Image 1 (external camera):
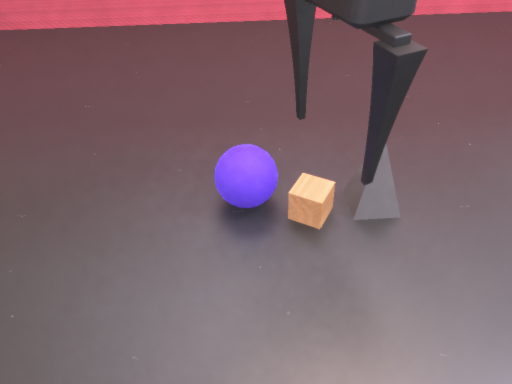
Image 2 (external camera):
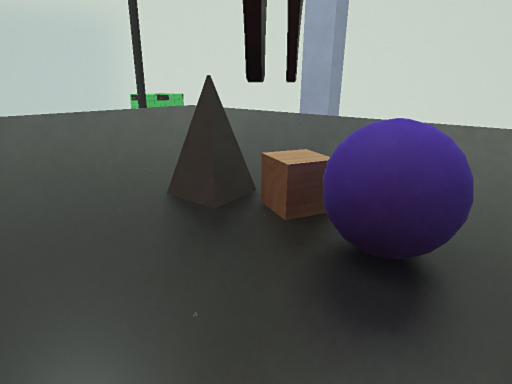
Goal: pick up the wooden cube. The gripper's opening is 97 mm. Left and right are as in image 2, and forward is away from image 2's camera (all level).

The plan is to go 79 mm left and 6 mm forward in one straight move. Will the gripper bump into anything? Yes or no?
No
